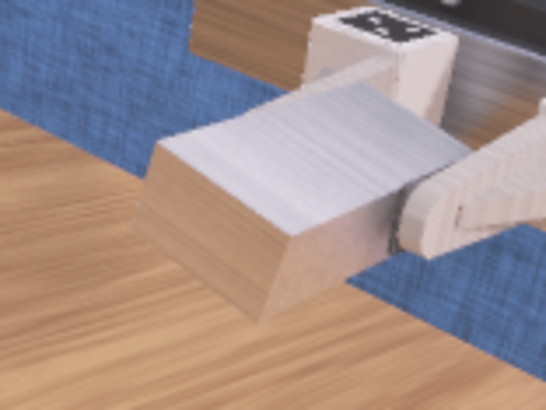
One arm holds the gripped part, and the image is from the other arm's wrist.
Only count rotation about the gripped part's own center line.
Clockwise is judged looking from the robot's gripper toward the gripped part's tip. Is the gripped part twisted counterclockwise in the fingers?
yes
